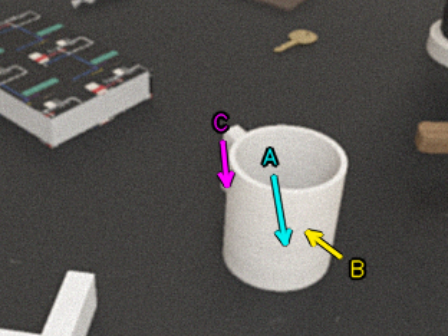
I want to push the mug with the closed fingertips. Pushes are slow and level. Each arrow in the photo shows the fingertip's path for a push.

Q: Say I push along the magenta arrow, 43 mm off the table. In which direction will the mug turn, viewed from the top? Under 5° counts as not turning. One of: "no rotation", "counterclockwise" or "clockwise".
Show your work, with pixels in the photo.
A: The push goes from (222, 142) to (227, 185).
In the photo, it goes mostly down.
The center of mass is at (275, 210). Projected to the push's height, it's at (276, 202).
The push's line passes left of the center of mass.
Pushing down, left of the center of mass, turns it counterclockwise.
Answer: counterclockwise
